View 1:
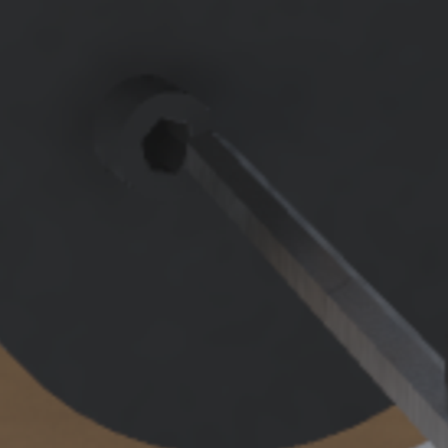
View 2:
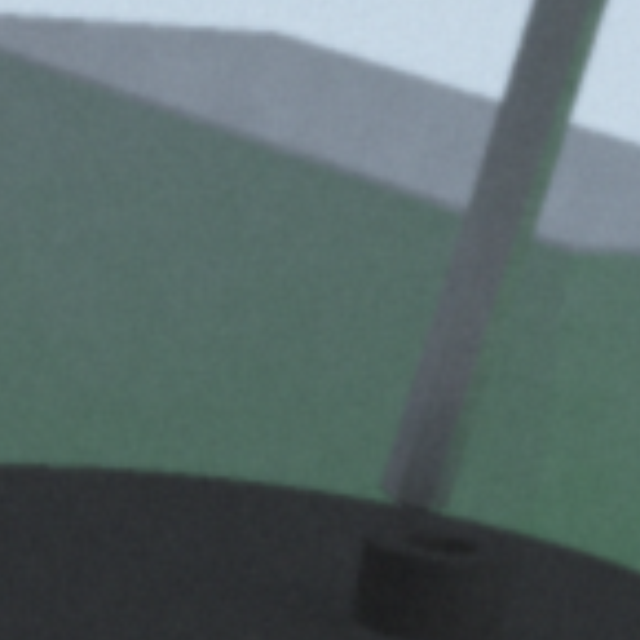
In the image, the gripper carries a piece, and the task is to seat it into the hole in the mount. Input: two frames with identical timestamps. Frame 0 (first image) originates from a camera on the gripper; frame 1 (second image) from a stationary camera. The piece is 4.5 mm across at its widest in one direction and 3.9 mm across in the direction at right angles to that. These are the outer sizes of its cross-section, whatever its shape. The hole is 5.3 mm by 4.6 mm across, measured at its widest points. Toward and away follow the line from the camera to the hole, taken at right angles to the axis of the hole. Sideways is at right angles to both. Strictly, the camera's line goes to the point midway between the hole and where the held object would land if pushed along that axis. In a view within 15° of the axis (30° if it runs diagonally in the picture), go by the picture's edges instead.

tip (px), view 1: (206, 153)
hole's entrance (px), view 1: (169, 146)
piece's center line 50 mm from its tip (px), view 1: (436, 400)
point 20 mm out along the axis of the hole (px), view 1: (282, 223)
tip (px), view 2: (412, 499)
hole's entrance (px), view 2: (440, 543)
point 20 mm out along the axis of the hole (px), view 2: (484, 234)
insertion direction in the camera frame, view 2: [-0.14, 0.98, 0.15]
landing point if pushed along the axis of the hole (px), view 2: (407, 535)
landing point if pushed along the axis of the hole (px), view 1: (194, 145)
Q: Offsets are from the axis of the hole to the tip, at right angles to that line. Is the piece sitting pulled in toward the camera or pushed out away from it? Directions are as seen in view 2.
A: Pushed out away from the camera, 1.2 mm.
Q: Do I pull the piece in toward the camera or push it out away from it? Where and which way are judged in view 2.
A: Pull it in toward the camera, 1.2 mm.
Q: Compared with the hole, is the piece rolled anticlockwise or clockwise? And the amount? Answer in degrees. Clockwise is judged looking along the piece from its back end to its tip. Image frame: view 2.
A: clockwise, 20°
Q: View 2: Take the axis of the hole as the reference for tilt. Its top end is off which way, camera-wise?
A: Toward the camera.
